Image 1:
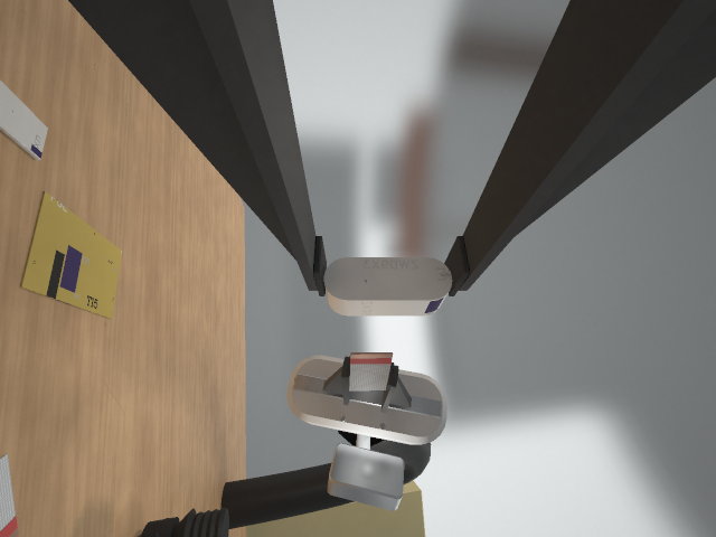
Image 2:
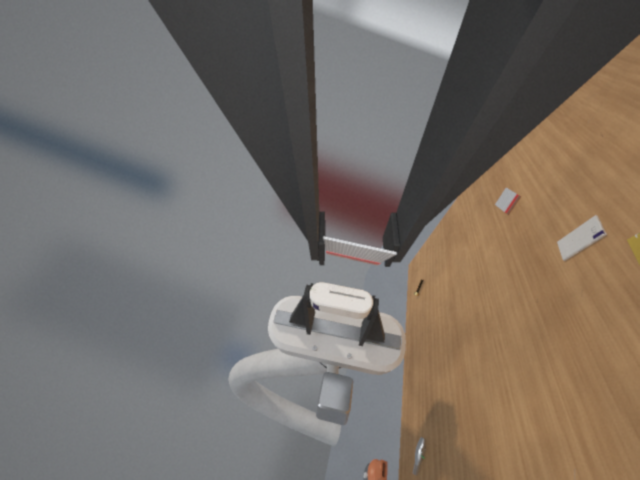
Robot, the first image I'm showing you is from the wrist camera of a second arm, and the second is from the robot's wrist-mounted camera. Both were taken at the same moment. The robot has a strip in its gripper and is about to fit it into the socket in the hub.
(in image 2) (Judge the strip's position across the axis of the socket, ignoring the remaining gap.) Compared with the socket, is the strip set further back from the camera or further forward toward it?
Further forward
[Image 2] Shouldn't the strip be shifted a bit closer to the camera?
No
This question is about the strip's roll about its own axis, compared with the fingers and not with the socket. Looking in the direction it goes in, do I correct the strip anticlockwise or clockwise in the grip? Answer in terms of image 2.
anticlockwise
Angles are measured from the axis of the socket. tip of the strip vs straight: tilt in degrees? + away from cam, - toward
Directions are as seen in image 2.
+21°
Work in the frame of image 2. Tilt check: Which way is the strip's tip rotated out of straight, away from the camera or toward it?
The tip is rotated 21° away from the camera.
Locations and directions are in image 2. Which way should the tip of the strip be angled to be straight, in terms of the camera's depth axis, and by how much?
Toward the camera, 21°
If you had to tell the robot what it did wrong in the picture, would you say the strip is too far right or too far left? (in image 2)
I'd say it's too far left.
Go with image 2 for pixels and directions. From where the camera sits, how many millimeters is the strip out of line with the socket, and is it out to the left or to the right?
1.5 mm, to the left
